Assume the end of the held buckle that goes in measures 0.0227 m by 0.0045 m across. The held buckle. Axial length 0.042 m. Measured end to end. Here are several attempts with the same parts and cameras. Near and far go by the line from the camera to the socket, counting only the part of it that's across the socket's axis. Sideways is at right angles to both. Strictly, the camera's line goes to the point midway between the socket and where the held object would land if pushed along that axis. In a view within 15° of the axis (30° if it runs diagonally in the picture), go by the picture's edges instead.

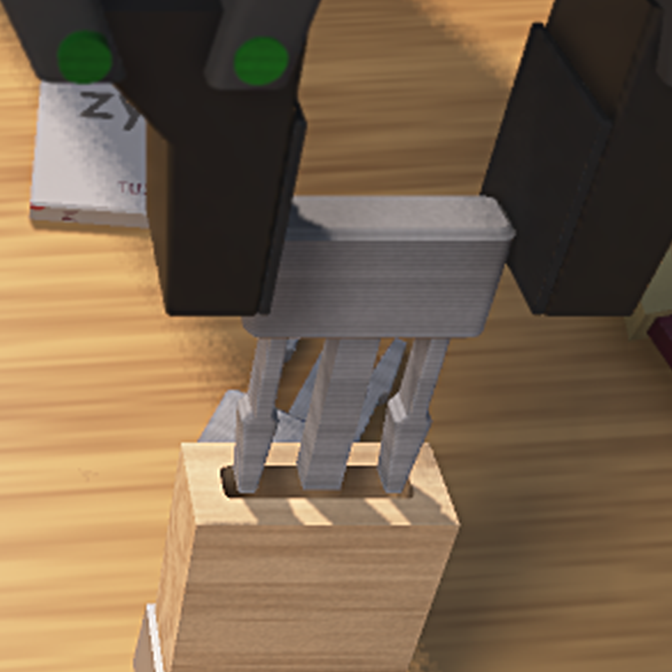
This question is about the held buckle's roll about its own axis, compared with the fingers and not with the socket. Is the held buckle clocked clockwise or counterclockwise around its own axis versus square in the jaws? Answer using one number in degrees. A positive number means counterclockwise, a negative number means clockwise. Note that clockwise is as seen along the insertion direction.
0
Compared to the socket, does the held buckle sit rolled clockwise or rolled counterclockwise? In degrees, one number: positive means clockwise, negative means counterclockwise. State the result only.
0
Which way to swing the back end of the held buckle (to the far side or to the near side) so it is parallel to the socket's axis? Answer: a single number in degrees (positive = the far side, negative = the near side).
0
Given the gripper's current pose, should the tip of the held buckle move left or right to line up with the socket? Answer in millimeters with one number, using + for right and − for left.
0.0
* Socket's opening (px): (316, 482)

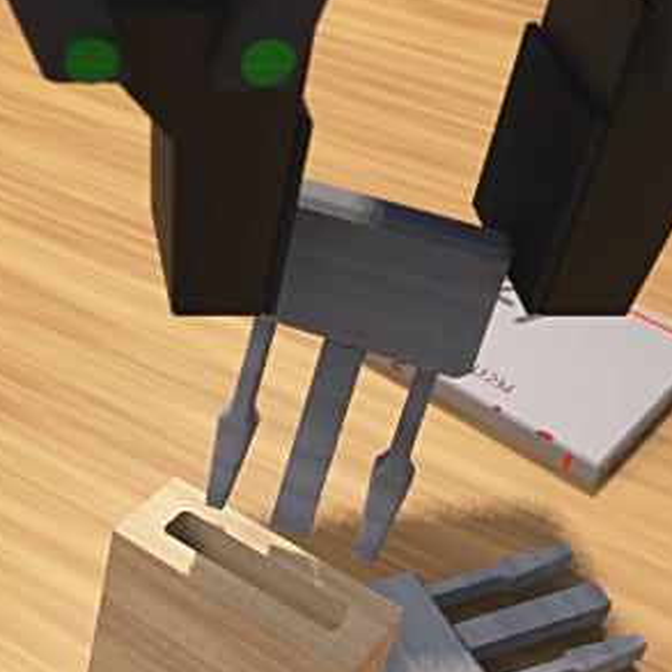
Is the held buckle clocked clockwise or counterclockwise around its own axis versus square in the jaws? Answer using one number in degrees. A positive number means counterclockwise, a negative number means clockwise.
-25
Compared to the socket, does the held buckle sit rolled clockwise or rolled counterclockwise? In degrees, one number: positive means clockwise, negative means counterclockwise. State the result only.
-16
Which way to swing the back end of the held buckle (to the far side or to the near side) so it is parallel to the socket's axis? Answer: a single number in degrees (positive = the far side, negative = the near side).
-8
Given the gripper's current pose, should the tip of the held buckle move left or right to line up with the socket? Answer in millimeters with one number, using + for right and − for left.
-2.6
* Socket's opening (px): (255, 568)

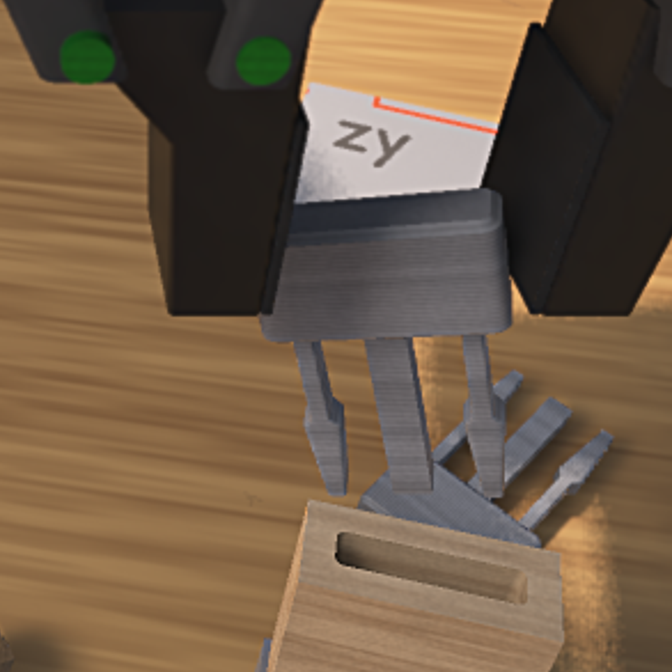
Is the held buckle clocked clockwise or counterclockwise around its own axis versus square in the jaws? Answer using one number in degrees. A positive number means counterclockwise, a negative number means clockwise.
-18
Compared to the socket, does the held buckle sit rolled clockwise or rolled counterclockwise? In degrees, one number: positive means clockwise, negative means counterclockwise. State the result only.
0
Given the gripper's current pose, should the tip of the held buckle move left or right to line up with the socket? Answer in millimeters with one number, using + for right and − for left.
5.1
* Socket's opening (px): (430, 567)

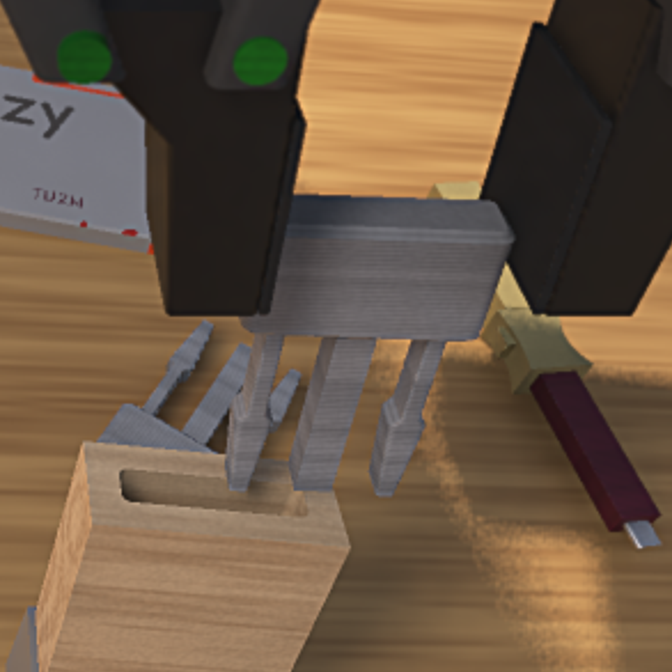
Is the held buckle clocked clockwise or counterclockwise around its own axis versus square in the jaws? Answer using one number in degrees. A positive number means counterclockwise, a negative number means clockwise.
-1
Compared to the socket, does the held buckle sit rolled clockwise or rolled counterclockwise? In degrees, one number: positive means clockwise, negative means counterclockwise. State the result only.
1
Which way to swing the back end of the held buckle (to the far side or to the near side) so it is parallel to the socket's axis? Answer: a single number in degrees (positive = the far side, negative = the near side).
3
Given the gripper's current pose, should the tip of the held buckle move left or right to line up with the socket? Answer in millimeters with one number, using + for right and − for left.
-10.0
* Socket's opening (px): (213, 493)

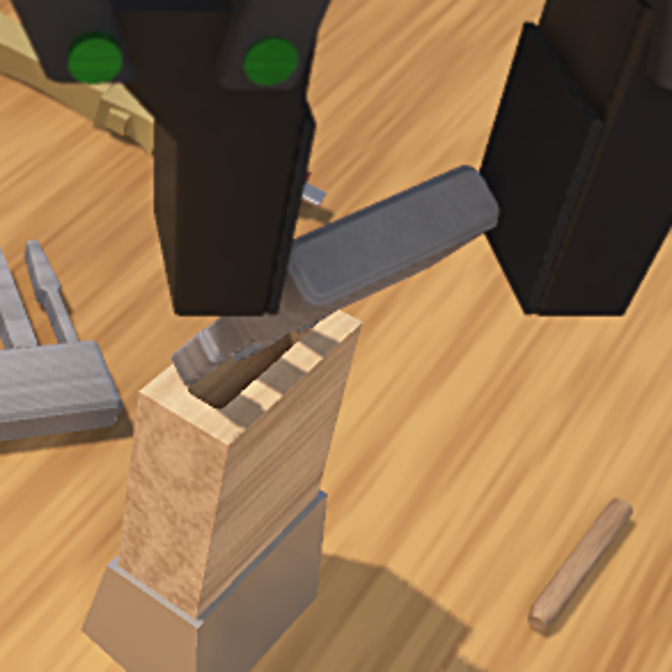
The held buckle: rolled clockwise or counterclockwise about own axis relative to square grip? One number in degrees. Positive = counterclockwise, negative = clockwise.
26
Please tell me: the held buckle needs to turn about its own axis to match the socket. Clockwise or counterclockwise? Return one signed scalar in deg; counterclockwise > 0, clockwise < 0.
17
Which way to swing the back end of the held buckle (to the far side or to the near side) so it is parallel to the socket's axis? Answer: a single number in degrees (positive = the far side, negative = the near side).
27
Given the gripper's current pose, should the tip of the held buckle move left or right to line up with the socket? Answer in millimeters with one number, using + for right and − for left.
2.0
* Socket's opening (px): (253, 355)
